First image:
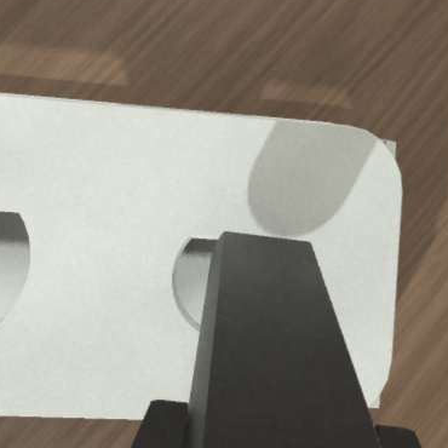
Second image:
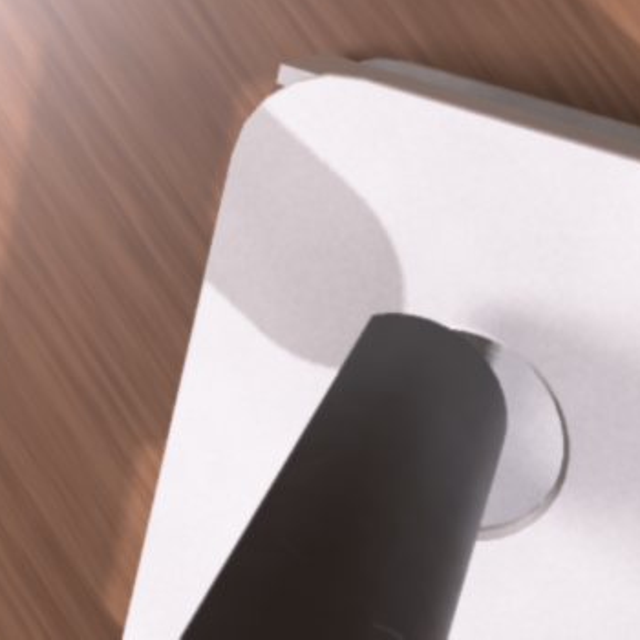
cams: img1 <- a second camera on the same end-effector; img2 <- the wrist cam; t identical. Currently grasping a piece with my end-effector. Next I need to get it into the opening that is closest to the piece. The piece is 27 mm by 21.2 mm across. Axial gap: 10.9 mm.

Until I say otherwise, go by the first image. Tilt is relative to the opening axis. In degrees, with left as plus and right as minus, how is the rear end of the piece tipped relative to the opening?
+6°

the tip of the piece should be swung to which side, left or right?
left

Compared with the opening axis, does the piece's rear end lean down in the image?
Yes

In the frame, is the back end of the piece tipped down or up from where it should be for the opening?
down

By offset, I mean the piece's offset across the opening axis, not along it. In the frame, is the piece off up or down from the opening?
up

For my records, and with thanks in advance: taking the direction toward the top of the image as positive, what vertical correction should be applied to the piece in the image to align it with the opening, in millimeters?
-5.0 mm

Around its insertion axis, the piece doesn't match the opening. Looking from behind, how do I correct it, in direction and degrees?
Counter-clockwise by 2°
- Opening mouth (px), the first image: [232, 277]
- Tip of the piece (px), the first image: [263, 266]
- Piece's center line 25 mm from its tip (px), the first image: [266, 304]
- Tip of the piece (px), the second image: [405, 405]
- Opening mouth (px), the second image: [453, 433]
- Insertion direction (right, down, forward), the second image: [0.44, -0.11, 0.89]
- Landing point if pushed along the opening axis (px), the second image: [426, 378]
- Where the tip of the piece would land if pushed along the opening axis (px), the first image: [257, 256]

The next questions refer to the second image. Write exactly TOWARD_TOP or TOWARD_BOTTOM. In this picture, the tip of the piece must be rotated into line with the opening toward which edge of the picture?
TOWARD_BOTTOM
